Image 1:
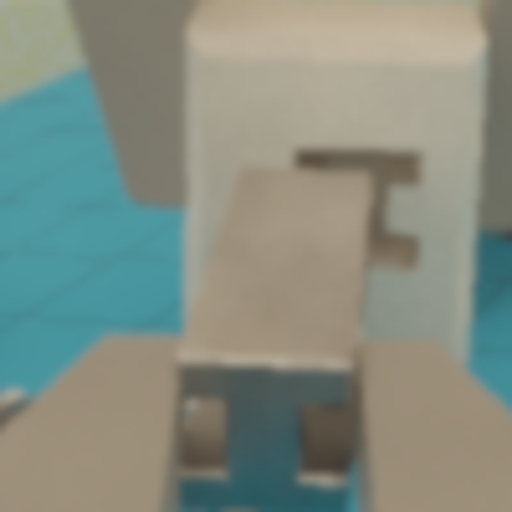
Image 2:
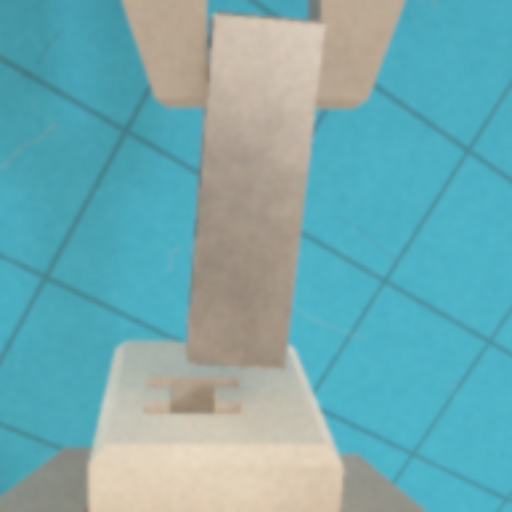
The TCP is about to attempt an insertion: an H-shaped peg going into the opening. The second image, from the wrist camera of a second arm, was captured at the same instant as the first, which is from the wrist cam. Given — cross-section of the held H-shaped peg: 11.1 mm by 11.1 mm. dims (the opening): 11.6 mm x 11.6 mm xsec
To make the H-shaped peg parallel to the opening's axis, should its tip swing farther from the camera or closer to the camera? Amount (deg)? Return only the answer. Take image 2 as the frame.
closer, 1°
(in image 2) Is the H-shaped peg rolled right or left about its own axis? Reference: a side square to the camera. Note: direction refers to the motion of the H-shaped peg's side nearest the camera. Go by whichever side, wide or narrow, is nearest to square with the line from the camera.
right
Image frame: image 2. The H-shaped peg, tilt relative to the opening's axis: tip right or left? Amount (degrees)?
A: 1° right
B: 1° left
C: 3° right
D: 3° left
D
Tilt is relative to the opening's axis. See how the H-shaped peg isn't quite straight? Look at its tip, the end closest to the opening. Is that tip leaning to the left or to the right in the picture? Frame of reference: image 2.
Left
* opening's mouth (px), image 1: (357, 209)
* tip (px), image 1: (304, 229)
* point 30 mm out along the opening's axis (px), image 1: (365, 361)
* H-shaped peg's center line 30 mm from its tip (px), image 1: (273, 387)
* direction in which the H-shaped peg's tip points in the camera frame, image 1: [0.04, -0.28, 0.96]
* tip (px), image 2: (232, 350)
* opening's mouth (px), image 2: (193, 394)
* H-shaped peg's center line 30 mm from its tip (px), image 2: (257, 91)
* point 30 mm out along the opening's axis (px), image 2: (197, 143)
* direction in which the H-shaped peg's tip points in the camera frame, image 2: [-0.09, 0.95, 0.30]
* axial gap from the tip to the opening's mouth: 5.8 mm
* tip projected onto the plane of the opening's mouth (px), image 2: (231, 395)
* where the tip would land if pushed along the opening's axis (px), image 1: (305, 205)
